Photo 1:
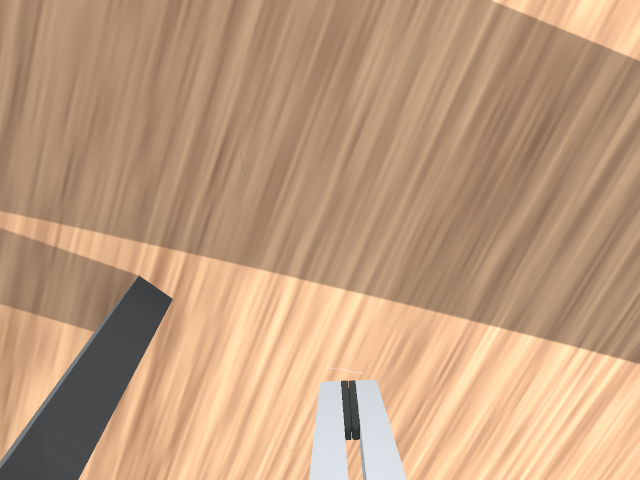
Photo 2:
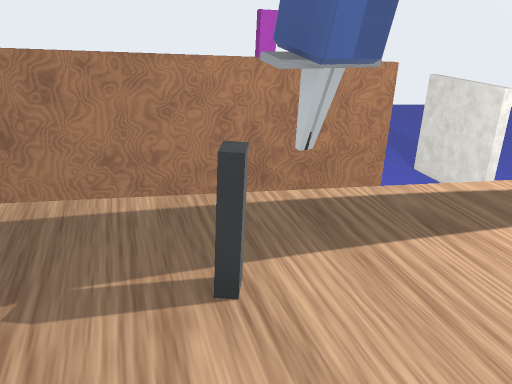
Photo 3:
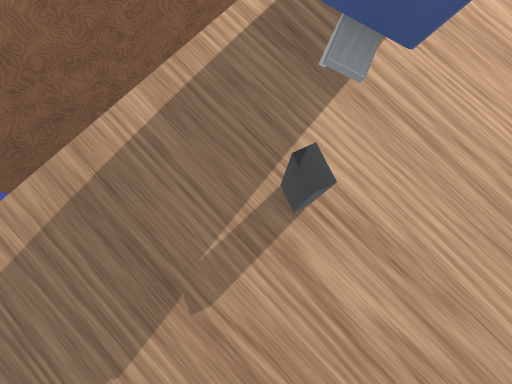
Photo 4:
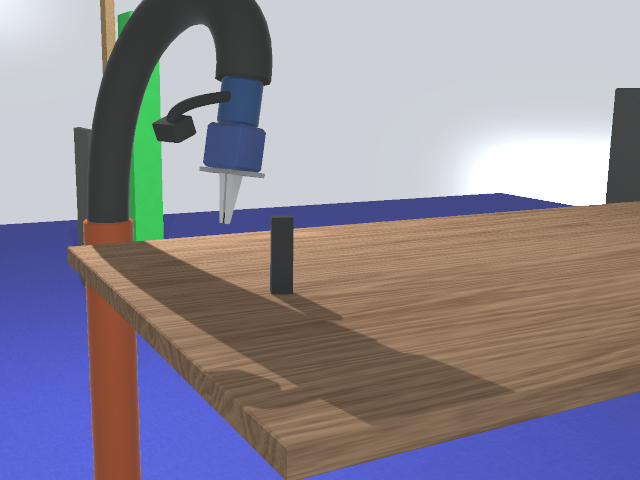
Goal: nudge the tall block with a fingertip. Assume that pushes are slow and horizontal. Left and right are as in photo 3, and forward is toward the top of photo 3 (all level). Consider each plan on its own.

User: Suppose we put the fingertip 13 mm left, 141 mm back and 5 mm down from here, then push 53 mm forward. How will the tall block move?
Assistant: It starts to tip over.

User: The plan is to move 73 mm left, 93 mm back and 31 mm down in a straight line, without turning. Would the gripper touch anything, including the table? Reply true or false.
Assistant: false
